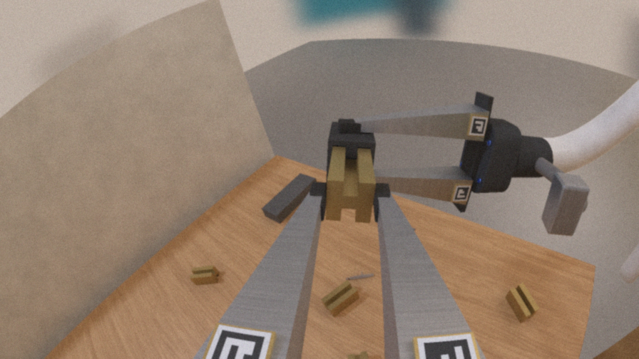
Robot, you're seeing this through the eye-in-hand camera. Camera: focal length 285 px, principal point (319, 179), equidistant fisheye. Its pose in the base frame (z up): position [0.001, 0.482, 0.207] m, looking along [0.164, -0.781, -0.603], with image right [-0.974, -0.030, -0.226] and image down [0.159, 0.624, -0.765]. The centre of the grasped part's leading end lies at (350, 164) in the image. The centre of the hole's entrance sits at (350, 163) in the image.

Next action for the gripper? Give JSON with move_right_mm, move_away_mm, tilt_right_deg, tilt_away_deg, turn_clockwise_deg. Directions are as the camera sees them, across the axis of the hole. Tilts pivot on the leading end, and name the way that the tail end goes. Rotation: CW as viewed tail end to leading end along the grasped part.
{"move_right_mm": 0.0, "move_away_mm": 0.1, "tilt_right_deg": 0, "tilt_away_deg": 0, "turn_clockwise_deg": 0}
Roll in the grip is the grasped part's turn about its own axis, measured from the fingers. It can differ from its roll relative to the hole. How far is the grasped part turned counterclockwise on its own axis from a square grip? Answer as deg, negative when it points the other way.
-4
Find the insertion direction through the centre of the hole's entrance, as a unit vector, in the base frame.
[-0.03, -0.98, -0.20]
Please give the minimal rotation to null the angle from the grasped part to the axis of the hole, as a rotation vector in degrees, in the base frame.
[0, 0, 0]
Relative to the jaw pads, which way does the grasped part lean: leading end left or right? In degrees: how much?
0°
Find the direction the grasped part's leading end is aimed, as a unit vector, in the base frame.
[-0.03, -0.98, -0.20]
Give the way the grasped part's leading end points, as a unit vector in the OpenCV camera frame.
[0.10, -0.46, 0.88]
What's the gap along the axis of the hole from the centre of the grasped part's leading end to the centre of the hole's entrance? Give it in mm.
1.7 mm
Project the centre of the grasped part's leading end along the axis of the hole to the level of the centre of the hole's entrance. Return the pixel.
(350, 163)
